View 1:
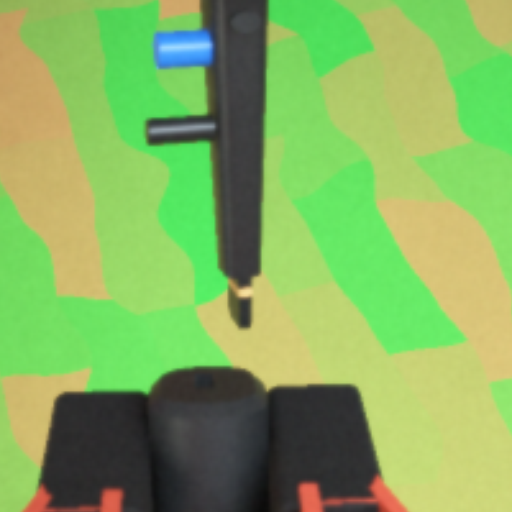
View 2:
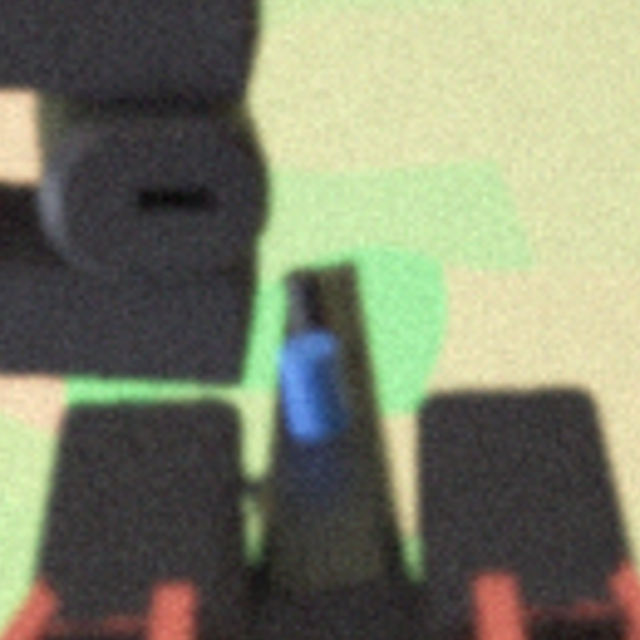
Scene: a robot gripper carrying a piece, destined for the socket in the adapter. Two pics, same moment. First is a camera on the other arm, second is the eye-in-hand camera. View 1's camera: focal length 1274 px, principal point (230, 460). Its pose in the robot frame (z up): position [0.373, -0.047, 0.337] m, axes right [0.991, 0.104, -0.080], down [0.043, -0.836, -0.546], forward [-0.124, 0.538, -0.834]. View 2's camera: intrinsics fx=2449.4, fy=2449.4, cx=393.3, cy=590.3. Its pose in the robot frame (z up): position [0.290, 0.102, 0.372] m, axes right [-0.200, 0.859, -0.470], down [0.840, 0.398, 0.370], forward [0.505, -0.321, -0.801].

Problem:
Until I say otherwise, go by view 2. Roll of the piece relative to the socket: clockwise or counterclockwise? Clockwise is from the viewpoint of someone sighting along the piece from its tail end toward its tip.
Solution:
Counterclockwise

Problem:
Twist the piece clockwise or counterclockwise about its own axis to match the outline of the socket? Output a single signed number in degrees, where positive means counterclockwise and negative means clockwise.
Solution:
-12

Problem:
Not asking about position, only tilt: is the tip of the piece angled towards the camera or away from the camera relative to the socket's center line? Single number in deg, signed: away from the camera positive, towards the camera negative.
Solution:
2

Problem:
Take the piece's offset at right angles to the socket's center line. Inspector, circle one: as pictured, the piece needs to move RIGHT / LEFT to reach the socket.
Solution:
Left

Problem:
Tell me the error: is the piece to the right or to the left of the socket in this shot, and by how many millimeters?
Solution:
To the right, 8.3 millimeters

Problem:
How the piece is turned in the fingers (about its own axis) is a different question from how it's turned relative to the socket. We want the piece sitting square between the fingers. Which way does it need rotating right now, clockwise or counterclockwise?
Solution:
It needs rotating clockwise, by 9°.

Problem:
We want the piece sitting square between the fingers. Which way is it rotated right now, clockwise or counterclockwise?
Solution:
Right now it's rotated counterclockwise, by 9°.

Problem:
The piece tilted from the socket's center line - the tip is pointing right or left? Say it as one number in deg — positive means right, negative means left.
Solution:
7

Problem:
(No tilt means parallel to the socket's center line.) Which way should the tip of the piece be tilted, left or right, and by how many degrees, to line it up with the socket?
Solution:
Left, 7 degrees

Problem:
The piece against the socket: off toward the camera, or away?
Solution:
away
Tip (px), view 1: (240, 323)
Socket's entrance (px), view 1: (203, 380)
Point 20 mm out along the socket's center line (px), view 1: (197, 171)
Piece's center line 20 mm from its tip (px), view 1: (236, 128)
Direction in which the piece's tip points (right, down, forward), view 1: [0.02, 0.90, 0.44]
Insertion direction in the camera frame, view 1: [0.02, 0.95, 0.33]
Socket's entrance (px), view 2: (176, 199)
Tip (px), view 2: (324, 270)
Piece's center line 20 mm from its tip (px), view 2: (329, 404)
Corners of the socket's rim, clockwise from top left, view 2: (136, 187), (215, 186), (215, 211), (136, 213)
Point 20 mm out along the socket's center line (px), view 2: (204, 326)
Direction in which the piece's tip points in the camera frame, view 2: [-0.04, -0.52, 0.86]
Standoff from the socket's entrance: 3.4 mm
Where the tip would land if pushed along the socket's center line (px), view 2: (318, 250)
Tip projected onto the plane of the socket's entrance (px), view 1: (241, 354)

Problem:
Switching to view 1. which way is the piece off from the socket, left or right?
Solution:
right

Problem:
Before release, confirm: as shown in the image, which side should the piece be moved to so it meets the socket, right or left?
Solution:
Left

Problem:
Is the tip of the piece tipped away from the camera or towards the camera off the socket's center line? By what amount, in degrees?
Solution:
7° away
